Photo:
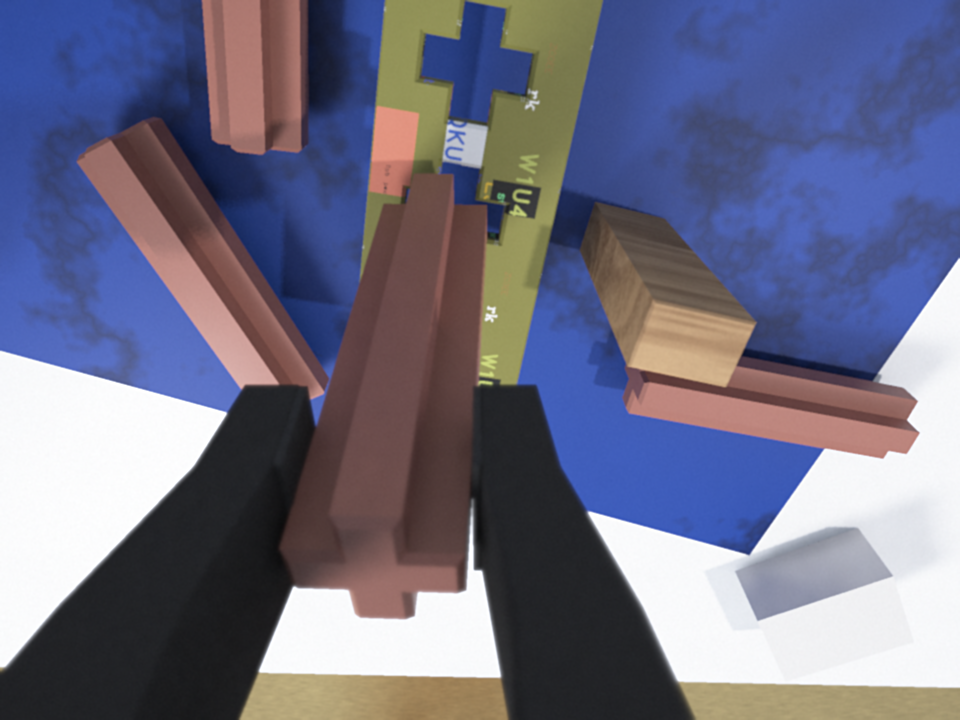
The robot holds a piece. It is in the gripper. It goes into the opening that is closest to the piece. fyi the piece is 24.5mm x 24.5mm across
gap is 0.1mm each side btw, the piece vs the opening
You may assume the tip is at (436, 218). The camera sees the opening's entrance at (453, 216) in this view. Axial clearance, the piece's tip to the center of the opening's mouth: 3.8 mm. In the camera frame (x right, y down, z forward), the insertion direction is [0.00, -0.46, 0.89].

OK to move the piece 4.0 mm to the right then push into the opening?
Not yet. Swing the piece's rear end 14 degrees nearer to the camera, pivoting on its tip. Turn it 10 degrees clockwise, as seen from its rear end. Then make that move, and push it straight in.
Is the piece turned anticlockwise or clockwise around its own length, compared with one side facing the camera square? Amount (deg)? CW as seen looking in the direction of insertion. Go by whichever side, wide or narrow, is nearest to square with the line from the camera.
11 degrees anticlockwise
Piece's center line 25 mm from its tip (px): (426, 277)
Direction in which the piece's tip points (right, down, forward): [0.04, -0.66, 0.75]
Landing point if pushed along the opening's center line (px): (437, 214)
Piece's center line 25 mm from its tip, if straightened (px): (429, 252)
